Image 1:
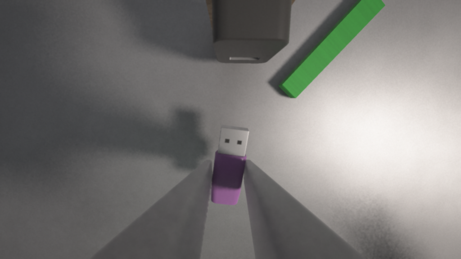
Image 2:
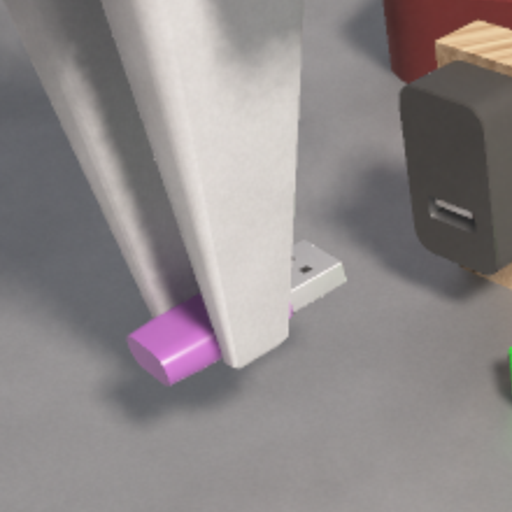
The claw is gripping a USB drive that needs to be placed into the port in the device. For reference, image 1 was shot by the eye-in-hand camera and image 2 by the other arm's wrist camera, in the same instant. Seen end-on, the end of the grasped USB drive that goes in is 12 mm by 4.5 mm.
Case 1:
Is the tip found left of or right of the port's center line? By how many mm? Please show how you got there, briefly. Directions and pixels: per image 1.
Tip at (235, 127), port at (244, 58)
Gap along the axis ≈ 28.4 mm
Pushed straight in, it lands at (235, 57)
Its miss has a component of 8.8 px left
Scale that way ≈ 2.47 px/mm
Offset = 8.8 / 2.47 = 3.6 mm
Answer: left, 3.6 mm

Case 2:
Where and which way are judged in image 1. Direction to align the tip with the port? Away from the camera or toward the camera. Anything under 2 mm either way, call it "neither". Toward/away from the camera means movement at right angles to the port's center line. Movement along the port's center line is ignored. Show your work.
Image 1: tip at (235, 127), port at (244, 58)
Image 2: tip at (325, 259), port at (452, 214)
Let g be the gap along the axis, d the offset away from image 1's camera, and s the offset to the right in image 1
s ≈ -3.6 mm
In image 1 it looks 27.3 mm out along the axis: 0.98 g + 0.19 d = 27.3
In image 2 it looks -4.7 mm across the axis (down is positive): 0.83 d + 0.56 s = -4.7
Solving: g = 28.5 mm, d = -3.2 mm
Answer: away

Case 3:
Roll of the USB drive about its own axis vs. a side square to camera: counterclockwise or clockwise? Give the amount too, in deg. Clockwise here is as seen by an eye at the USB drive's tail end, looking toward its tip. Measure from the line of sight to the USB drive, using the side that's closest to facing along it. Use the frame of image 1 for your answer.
clockwise, 4 degrees

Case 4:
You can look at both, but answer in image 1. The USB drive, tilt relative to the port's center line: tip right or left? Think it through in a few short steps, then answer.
Tip at (235, 127)
30 mm back along its center line: (225, 187)
If it were straight, that would be at (234, 191)
The difference has a component of 8.7 px left
At about 2.12 px/mm, that's 8.7 / 2.12 = 4.1 mm
Its tail end leans asin(4.1 / 30) = 8° that way, so its tip points right
Answer: right

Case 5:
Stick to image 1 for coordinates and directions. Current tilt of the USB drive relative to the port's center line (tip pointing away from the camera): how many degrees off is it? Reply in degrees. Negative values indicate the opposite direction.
-4
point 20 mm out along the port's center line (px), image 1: (243, 107)
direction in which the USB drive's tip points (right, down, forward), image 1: [0.14, -0.95, -0.28]
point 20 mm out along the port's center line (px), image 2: (376, 260)
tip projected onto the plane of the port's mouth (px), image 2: (436, 195)
